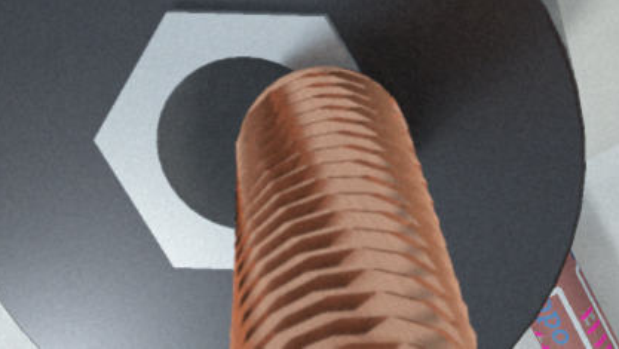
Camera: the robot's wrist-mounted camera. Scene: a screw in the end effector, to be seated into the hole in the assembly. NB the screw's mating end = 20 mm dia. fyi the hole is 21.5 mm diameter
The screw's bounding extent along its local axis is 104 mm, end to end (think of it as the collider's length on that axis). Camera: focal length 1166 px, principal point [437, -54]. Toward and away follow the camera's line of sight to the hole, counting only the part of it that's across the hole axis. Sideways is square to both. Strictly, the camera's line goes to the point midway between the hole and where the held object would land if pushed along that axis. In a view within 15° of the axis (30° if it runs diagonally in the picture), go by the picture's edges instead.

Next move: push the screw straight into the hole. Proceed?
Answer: No. Tilt the screw's rear end 12° left, pivoting on its leading end. Shift the screw 7.8 mm left and 5.1 mm to the far side. Then push it straight in.
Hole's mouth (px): [247, 144]
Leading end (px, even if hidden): [323, 142]
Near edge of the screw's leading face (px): [356, 74]
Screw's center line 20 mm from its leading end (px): [334, 228]
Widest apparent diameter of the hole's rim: 184 px
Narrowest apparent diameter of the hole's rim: 171 px
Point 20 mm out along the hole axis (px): [206, 216]
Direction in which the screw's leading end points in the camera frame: [-0.15, -0.26, 0.95]
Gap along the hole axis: 2.0 mm
